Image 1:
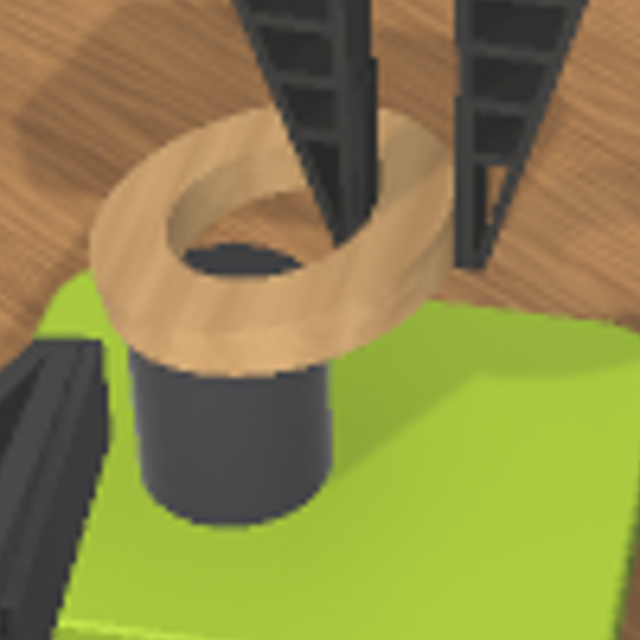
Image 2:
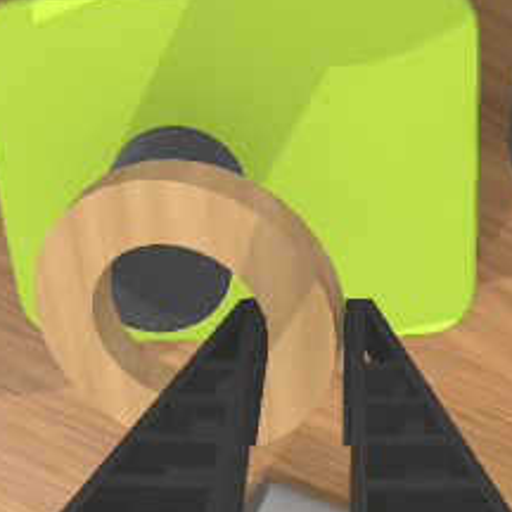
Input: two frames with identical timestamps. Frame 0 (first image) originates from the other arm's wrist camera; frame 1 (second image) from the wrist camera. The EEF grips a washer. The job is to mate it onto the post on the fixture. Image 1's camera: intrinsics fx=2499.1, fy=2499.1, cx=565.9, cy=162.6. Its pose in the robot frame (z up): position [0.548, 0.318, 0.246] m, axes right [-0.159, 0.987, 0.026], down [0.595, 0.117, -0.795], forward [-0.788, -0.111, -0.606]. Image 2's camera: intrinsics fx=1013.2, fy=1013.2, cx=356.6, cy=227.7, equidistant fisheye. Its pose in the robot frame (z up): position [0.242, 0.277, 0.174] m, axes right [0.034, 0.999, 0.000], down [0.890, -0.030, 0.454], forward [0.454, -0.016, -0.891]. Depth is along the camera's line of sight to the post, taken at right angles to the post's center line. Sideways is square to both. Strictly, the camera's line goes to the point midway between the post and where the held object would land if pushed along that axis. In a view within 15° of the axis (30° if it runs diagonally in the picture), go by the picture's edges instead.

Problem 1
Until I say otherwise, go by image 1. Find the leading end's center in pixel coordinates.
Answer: [284, 254]
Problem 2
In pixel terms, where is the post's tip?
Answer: [225, 307]
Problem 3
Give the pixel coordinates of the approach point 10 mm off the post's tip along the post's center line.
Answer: [221, 246]
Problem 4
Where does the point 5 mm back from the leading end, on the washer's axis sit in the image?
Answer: [275, 222]
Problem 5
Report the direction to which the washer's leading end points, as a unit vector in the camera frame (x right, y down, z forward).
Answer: [0.16, 0.80, 0.58]
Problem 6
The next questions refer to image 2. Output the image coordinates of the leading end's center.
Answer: [193, 300]
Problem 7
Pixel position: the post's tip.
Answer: [150, 263]
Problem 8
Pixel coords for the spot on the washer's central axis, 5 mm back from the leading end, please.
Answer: [182, 319]
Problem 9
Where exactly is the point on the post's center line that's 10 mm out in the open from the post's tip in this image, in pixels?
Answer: [139, 296]
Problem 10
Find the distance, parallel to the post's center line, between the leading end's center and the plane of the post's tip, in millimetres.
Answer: 10 mm
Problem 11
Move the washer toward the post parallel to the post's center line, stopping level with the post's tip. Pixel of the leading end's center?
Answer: [202, 266]
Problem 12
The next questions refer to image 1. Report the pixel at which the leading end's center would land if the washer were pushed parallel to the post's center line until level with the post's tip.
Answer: [287, 318]
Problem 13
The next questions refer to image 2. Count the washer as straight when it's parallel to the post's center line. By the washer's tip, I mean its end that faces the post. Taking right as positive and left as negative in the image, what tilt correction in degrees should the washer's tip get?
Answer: -9°
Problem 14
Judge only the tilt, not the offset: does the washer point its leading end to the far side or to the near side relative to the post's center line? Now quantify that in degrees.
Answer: Near side, 5°
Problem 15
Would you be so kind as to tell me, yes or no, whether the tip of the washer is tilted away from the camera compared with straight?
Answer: No
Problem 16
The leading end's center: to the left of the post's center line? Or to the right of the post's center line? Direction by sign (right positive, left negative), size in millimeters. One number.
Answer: 8
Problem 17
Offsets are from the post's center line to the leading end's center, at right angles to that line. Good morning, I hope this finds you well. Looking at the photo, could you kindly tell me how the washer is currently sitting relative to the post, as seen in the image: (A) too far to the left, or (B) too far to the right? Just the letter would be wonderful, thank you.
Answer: B
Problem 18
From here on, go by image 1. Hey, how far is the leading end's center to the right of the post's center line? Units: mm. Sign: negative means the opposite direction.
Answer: 8
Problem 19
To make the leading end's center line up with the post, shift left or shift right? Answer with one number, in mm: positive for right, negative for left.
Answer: -8
